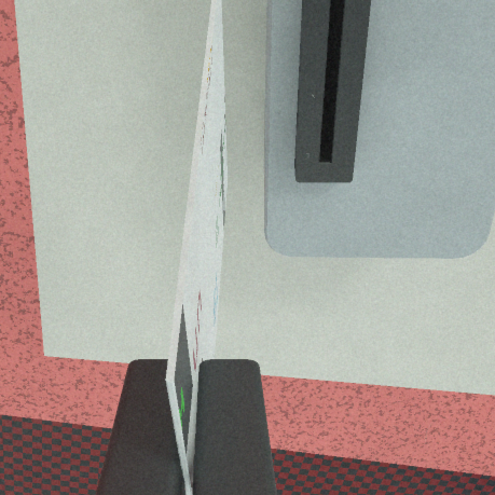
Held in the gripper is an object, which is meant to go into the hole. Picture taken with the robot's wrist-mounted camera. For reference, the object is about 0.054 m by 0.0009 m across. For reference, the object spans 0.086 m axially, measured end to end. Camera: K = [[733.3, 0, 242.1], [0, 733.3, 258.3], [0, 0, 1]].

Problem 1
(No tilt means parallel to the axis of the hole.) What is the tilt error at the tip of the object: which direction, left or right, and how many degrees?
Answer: Right, 2°

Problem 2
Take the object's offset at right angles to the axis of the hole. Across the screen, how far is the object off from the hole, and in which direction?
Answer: 24 mm to the left

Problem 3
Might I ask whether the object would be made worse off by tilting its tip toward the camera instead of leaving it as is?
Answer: Yes

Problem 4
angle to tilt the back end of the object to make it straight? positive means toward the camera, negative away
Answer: +13°

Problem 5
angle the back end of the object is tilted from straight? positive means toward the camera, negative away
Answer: -13°

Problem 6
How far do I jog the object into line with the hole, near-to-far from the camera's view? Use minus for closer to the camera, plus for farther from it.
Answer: -1 mm

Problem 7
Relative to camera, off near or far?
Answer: Far

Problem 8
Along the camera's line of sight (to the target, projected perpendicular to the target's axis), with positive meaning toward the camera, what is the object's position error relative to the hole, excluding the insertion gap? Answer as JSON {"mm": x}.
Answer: {"mm": -1}
